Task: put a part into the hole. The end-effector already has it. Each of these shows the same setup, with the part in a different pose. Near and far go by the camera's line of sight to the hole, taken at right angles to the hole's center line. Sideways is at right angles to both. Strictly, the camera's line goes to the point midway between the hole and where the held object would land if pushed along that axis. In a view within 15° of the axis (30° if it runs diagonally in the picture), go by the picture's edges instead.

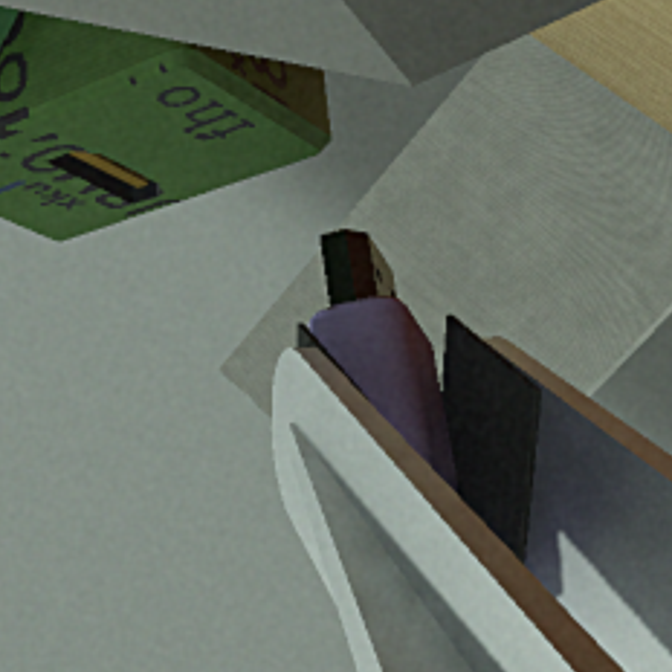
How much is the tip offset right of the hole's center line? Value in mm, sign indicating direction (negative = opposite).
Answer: +23.6
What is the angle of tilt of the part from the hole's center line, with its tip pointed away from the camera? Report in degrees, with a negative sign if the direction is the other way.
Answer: +7
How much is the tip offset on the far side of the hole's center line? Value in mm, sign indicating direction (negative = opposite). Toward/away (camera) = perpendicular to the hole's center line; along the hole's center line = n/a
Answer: +25.2
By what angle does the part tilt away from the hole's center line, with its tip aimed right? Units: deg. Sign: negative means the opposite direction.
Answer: -1
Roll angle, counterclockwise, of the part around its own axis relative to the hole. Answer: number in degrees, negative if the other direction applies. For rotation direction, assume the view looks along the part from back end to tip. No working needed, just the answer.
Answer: -12
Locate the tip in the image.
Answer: [359, 255]

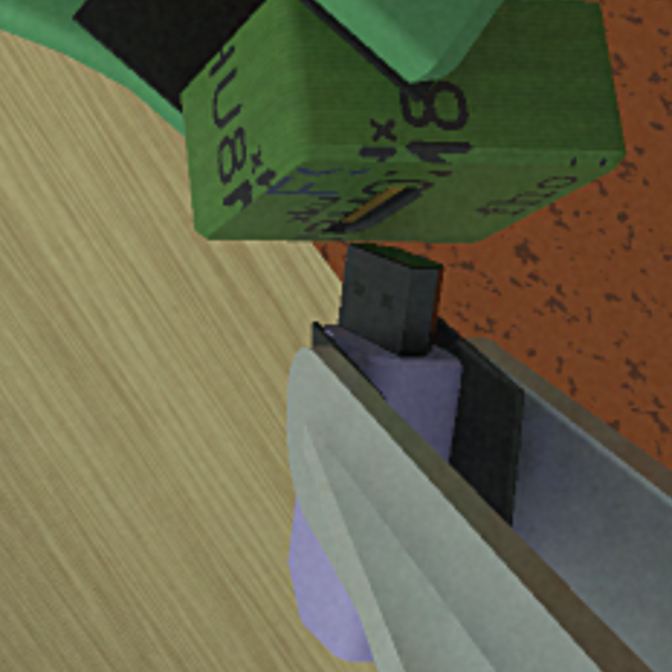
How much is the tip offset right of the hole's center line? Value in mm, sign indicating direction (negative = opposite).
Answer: +1.8
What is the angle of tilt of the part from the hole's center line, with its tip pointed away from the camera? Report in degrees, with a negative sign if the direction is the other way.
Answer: -23
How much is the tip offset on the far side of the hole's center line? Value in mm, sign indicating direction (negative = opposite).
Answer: +4.5
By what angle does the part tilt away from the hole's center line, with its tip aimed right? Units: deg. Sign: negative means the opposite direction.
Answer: +14
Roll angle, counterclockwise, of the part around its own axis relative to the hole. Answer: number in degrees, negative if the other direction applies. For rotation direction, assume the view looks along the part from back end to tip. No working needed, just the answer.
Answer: +2
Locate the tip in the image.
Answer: [399, 254]

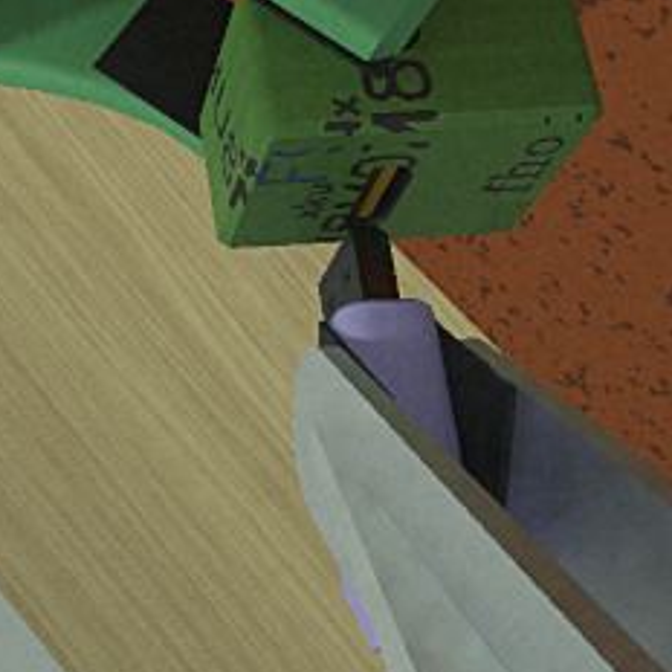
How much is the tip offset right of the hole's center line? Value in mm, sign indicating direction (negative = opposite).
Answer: -3.5
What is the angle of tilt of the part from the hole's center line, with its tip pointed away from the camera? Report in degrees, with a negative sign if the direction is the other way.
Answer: +1
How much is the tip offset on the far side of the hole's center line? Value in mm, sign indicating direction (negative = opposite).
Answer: +6.0
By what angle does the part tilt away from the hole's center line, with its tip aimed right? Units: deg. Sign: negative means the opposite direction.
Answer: +1
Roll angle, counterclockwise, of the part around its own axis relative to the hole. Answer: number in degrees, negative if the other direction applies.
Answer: 0
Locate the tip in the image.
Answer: [354, 253]

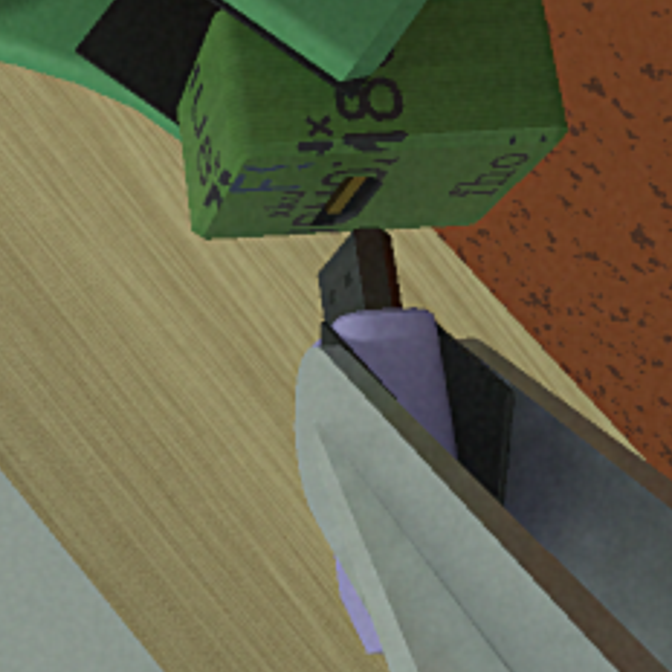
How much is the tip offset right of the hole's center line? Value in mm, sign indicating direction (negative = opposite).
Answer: 0.0
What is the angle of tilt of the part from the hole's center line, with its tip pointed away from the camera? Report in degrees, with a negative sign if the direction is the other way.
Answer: 0
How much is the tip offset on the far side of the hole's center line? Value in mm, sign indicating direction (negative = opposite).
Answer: 0.0
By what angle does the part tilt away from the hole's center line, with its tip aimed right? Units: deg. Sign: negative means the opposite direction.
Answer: 0
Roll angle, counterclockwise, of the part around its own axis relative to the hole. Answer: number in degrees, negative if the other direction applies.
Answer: 0
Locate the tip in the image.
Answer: [355, 249]

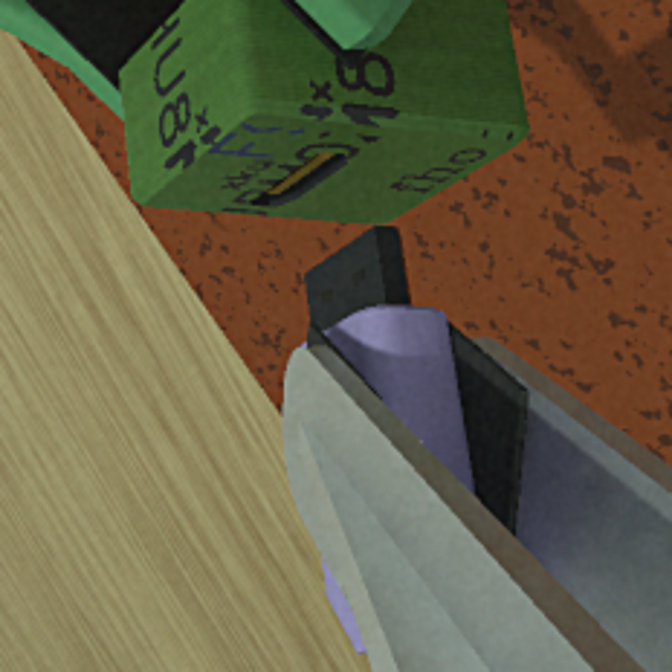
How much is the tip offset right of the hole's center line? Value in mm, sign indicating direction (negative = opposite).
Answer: +4.5
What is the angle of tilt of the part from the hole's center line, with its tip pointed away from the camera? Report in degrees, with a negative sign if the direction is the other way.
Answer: +1
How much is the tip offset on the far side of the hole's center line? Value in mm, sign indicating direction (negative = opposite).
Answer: +5.0
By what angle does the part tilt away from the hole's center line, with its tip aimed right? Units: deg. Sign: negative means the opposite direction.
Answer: 0
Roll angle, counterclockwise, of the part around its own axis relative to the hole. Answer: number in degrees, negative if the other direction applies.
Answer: +2
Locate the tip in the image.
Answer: [356, 250]

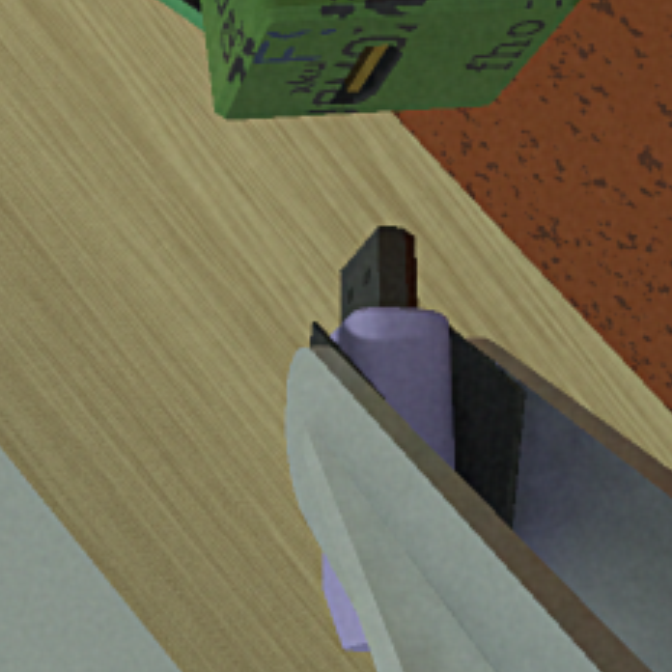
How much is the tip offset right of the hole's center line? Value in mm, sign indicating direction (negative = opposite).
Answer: -1.6
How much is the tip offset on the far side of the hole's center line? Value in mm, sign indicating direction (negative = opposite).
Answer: -0.7
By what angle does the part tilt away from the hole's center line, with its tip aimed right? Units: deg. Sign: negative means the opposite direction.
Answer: +6
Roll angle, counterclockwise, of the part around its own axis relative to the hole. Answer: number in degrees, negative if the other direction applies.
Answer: 0
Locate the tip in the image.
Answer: [379, 249]

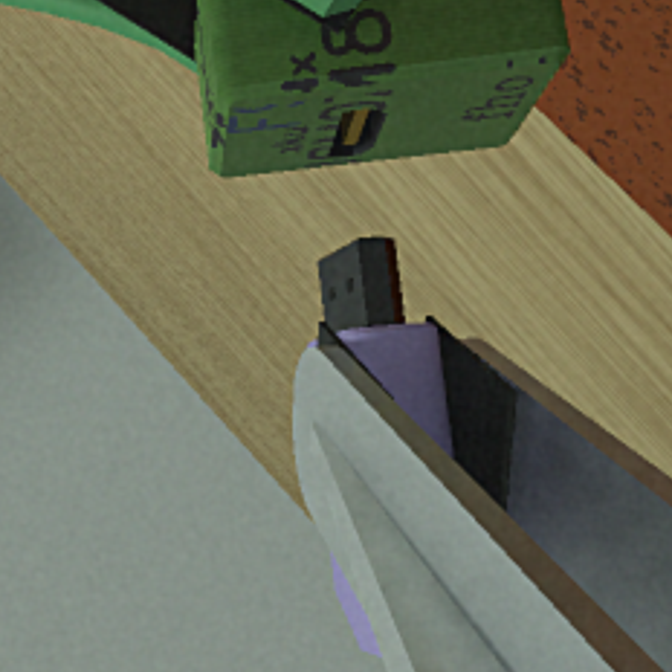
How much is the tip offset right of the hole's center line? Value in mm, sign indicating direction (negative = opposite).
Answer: -1.6
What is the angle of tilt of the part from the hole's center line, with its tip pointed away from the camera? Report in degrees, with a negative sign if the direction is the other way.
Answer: -8
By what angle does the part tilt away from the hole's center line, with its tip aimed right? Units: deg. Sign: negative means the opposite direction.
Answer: +1
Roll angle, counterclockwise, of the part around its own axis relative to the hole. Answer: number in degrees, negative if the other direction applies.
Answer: -9
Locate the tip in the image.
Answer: [357, 247]

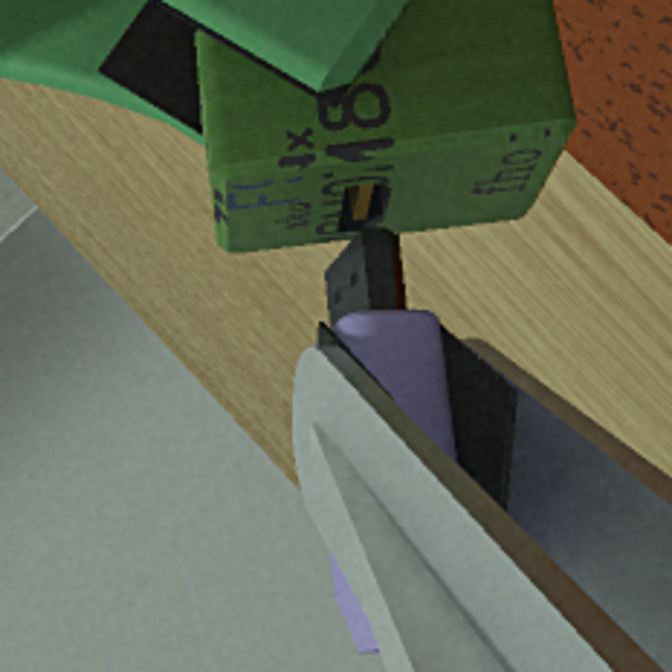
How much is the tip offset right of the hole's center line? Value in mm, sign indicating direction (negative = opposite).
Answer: -0.7
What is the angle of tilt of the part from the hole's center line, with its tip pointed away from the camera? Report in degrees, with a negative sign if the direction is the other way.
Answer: 0
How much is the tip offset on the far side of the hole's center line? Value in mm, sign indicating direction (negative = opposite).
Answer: +4.9
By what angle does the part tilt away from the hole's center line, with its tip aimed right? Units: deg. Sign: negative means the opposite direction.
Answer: +2
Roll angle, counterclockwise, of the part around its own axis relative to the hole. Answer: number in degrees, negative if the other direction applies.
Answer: -12
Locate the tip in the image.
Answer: [362, 248]
